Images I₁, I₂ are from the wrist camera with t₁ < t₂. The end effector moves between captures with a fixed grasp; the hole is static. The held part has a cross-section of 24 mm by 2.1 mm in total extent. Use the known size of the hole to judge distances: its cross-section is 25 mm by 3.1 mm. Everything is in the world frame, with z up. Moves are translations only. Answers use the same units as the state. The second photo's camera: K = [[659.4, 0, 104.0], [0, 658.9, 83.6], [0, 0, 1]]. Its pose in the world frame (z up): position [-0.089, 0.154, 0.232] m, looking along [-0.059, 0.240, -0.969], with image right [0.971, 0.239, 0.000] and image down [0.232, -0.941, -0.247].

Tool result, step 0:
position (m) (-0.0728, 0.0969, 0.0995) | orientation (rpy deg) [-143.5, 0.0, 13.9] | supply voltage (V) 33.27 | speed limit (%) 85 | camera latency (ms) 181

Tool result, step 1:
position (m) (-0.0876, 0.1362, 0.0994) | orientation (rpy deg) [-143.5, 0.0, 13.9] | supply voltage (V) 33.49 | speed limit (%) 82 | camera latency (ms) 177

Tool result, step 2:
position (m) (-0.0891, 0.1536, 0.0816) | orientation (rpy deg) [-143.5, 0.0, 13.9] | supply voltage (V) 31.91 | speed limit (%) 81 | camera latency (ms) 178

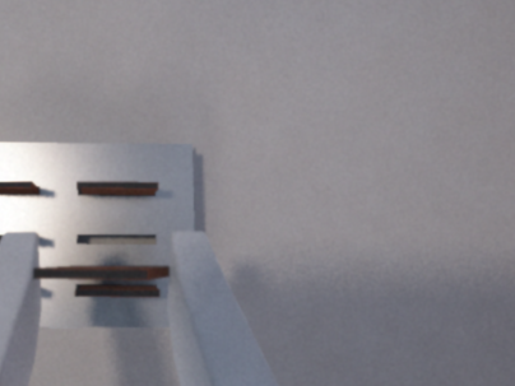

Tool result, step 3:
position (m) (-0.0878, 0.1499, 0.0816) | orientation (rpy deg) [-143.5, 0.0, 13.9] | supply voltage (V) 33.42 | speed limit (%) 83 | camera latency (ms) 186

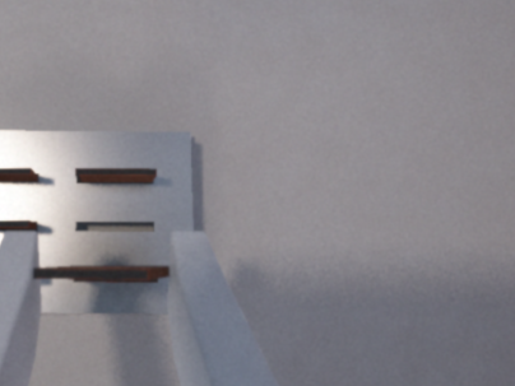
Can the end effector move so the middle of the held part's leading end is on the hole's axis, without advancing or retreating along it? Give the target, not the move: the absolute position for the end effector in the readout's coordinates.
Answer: (-0.0932, 0.1609, 0.0816)
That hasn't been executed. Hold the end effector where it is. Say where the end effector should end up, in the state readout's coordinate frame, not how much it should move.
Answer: (-0.0878, 0.1499, 0.0816)
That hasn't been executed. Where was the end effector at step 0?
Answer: (-0.0728, 0.0969, 0.0995)
